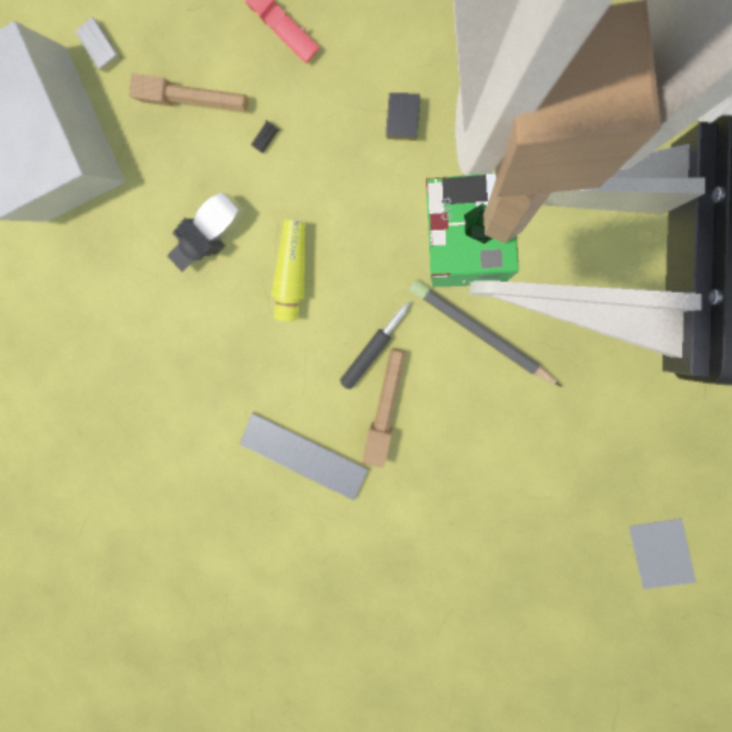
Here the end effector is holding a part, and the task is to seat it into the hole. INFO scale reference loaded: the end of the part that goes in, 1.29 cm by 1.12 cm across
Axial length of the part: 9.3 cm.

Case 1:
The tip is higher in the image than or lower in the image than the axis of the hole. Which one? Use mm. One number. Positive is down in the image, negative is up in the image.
0.3

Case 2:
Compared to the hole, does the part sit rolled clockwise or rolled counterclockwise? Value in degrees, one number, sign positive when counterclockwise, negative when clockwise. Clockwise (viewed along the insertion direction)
1

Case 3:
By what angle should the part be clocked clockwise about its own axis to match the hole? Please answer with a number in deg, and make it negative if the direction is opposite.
1

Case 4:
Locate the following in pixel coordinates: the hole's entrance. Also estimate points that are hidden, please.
(483, 223)

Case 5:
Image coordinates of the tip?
(502, 223)

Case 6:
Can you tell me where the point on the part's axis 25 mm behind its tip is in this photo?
(513, 202)

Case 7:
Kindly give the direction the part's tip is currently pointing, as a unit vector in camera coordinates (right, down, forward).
[0.18, 0.09, 0.98]

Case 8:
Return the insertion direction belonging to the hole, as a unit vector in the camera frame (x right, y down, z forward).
[0.18, 0.09, 0.98]

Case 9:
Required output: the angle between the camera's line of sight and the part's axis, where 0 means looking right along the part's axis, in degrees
14 degrees

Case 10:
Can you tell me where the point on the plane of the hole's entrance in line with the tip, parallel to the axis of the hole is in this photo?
(502, 223)
